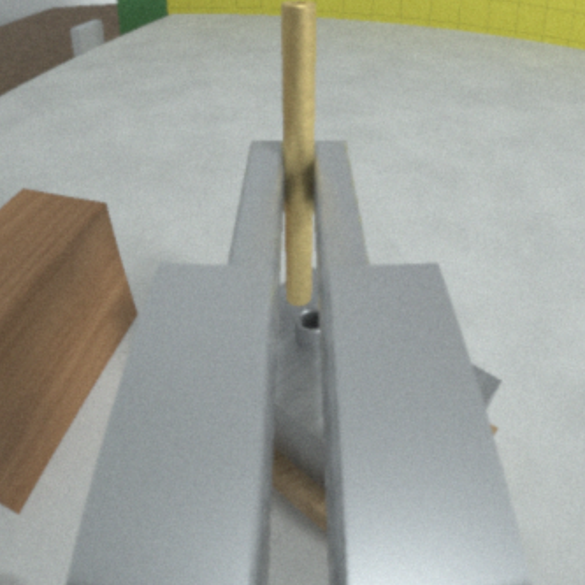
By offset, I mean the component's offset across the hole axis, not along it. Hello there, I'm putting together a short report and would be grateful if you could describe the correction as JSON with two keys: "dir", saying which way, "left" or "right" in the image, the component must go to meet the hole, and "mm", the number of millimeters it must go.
{"dir": "right", "mm": 4.4}
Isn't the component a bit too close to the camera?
Yes
